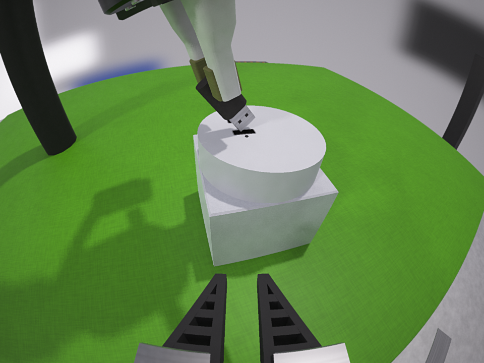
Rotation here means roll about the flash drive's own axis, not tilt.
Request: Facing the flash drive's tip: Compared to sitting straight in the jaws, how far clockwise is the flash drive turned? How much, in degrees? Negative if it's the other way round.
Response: 2
